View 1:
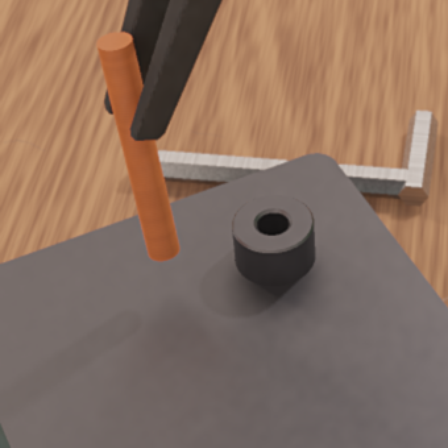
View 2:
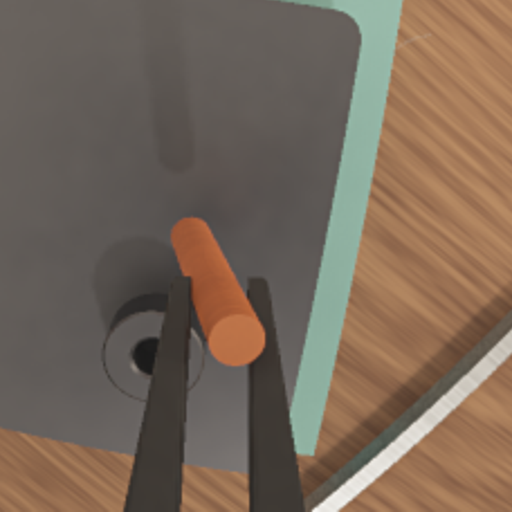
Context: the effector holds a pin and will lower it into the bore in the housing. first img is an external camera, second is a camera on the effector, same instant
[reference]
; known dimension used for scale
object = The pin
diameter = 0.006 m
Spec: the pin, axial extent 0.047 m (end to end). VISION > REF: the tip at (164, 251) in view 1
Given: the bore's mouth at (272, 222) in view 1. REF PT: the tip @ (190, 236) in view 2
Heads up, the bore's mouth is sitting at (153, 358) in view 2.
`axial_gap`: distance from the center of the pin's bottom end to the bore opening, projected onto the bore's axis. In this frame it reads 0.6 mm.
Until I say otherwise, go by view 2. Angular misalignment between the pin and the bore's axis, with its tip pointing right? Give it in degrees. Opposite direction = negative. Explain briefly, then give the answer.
Tip at (190, 236)
30 mm back along its center line: (216, 294)
If it were straight, that would be at (181, 295)
The difference has a component of 34.1 px right
At about 8.19 px/mm, that's 34.1 / 8.19 = 4.2 mm
Its tail end leans asin(4.2 / 30) = 8° that way, so its tip points left
=> -8
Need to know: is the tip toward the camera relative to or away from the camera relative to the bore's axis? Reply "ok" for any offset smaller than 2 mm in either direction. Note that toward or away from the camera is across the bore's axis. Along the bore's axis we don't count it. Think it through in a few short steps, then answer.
View 2: tip at (190, 236), bore at (153, 358)
View 1: tip at (164, 251), bore at (272, 222)
Let g be the gap along the axis, d the offset away from view 2's camera, and s the offset to the right in view 2
s ≈ 2.2 mm
In view 2 it looks -19.8 mm out along the axis: 0.38 g + 0.93 d - 0.02 s = -19.8
In view 1 it looks -3.8 mm out along the axis: 0.71 g + 0.26 d + 0.66 s = -3.8
Solving: g = 0.4 mm, d = -21.4 mm
=> Toward
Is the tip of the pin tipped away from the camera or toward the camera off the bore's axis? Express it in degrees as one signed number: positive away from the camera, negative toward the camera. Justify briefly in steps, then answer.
Tip at (190, 236)
30 mm back along its center line: (216, 294)
If it were straight, that would be at (181, 295)
The difference has a component of 6.3 px toward the camera
At about 7.53 px/mm, that's 6.3 / 7.53 = 0.8 mm
Its tail end leans asin(0.8 / 30) = 2° that way, so its tip points away from the camera
=> 2
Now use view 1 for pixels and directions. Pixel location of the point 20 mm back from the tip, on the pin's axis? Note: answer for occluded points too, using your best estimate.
(144, 167)
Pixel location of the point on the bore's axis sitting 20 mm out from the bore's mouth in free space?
(267, 146)
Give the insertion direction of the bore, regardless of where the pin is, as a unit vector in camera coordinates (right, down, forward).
[-0.05, 0.75, 0.66]
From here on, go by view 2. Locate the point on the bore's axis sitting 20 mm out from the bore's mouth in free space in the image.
(142, 409)
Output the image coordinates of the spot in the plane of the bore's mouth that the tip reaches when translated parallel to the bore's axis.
(190, 235)
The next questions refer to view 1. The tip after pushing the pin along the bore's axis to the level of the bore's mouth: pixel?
(164, 253)
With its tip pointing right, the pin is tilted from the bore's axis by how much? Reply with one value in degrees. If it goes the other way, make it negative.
4
